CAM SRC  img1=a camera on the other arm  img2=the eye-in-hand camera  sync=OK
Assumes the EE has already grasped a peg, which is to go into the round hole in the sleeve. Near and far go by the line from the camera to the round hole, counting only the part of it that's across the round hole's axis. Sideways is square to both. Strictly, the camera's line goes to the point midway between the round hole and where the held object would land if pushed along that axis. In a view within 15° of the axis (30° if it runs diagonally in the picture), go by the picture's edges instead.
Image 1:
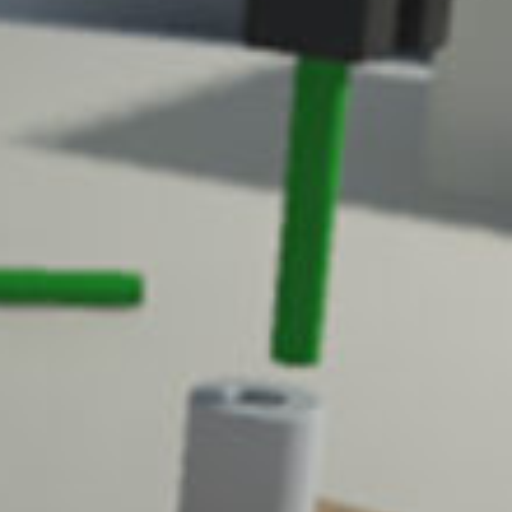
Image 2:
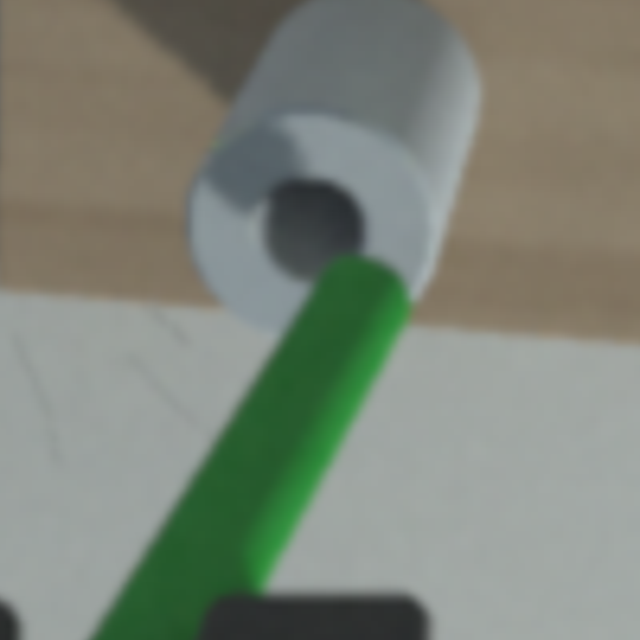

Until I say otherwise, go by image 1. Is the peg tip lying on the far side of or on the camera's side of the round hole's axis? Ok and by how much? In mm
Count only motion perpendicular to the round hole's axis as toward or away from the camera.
2 mm to the far side
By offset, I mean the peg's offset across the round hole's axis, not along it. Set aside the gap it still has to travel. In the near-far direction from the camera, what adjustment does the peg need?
Move it nearer the camera.
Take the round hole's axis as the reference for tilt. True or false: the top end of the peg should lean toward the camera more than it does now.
False
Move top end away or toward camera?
away
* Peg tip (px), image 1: (294, 358)
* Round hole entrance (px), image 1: (256, 396)
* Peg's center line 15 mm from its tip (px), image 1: (308, 216)
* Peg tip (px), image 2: (362, 300)
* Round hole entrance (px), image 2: (310, 229)
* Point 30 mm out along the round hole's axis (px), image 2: (190, 509)
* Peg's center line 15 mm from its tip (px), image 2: (278, 444)
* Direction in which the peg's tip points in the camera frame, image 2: [0.17, -0.26, 0.95]
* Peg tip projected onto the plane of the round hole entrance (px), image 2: (373, 271)
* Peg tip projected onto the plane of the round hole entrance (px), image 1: (291, 393)
